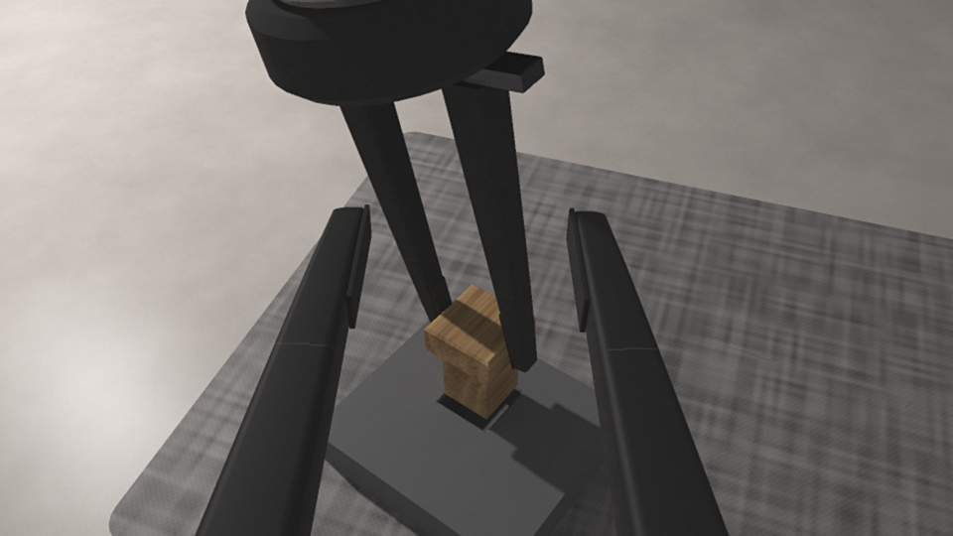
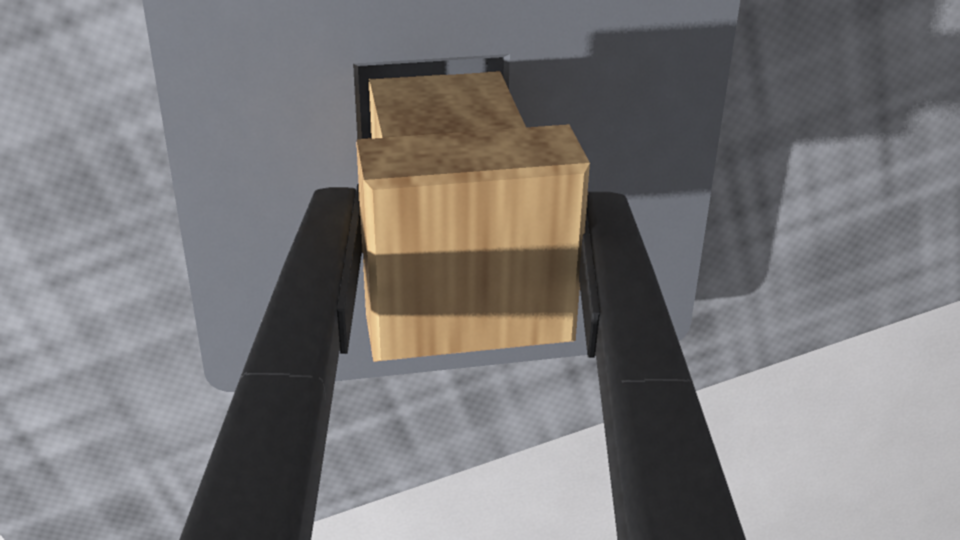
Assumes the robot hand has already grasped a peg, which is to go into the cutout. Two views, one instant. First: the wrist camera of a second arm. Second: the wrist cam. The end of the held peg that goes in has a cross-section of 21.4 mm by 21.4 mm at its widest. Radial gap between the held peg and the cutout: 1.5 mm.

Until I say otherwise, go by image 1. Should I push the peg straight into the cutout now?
Yes. It's lined up and straight, so guide it straight in.
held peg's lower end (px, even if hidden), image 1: (481, 390)
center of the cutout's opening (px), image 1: (480, 396)
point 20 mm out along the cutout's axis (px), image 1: (479, 365)
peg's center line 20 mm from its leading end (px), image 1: (480, 359)
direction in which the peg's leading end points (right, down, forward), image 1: [0.01, 0.72, 0.69]
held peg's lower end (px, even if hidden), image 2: (434, 131)
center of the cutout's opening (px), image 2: (433, 129)
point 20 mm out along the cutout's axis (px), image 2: (451, 187)
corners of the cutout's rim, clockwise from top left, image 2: (358, 67), (505, 58), (501, 186), (365, 197)
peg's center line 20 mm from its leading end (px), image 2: (453, 190)
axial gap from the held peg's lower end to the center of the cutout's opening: 2.6 mm
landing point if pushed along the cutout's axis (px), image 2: (432, 124)
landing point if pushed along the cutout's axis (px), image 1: (481, 394)
